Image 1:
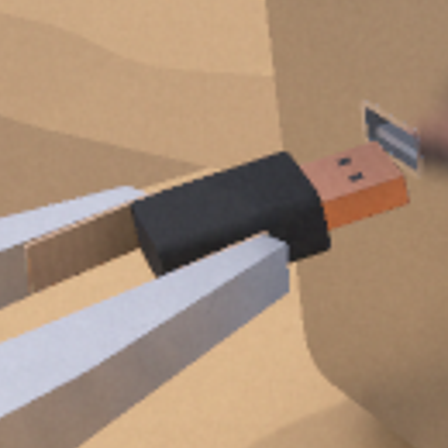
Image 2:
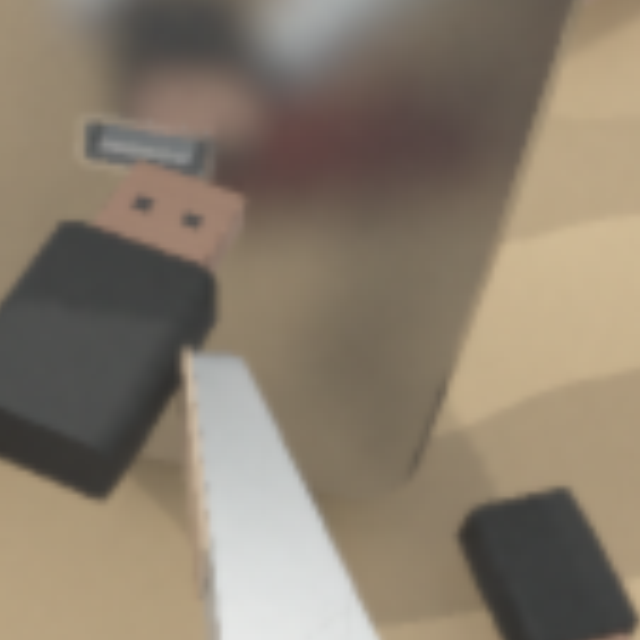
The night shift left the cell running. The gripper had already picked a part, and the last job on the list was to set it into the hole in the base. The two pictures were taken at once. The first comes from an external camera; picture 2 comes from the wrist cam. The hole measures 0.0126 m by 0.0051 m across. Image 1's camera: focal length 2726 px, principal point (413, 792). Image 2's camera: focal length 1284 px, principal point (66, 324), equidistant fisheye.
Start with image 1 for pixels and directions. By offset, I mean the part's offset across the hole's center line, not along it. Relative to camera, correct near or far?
Far

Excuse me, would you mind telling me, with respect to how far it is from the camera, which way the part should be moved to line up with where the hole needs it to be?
Farther from the camera

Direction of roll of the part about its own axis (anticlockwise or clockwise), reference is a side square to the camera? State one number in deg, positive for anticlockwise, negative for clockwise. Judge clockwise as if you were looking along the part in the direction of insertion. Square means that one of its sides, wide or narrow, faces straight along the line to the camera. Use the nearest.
-27

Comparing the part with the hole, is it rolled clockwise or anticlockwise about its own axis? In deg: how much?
Anticlockwise, 3 degrees

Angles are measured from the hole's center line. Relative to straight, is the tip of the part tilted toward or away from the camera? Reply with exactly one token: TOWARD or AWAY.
TOWARD

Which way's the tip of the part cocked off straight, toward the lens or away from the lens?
Toward

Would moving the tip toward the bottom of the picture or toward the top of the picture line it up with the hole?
Up

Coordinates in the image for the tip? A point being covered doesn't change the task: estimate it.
(393, 171)

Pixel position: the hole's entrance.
(391, 138)

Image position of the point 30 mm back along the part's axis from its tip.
(181, 241)

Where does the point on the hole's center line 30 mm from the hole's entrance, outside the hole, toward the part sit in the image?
(199, 209)

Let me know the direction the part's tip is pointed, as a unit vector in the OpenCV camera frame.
[0.93, -0.34, 0.14]

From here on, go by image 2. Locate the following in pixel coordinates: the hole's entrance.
(144, 150)

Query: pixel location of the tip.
(190, 192)

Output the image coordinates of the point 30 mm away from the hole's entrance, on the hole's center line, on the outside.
(79, 358)

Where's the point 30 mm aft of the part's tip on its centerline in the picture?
(49, 406)

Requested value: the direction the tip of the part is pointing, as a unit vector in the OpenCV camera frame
[0.47, -0.69, 0.55]

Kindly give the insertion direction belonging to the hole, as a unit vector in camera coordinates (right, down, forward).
[0.23, -0.70, 0.68]

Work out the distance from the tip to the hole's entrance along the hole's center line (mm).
3 mm

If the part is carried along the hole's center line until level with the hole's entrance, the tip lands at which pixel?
(195, 171)

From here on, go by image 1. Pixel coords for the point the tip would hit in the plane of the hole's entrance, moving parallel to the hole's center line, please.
(414, 163)

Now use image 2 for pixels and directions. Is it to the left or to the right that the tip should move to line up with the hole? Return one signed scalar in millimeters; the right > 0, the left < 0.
-6
